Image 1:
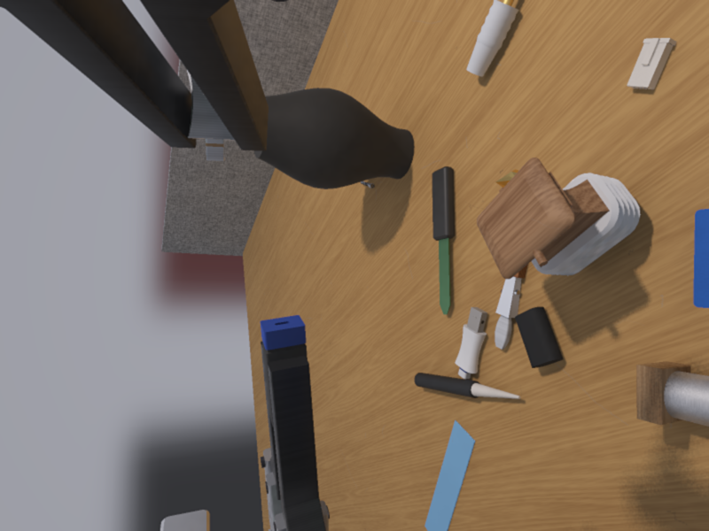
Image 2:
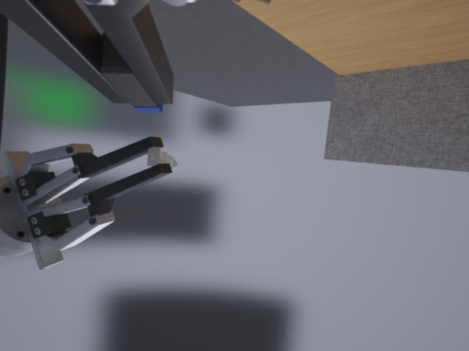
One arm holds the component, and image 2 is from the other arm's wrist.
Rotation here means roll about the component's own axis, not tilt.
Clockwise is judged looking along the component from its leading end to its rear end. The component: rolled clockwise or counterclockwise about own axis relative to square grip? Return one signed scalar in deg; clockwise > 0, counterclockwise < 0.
23
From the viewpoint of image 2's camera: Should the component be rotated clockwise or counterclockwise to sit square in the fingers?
Counterclockwise
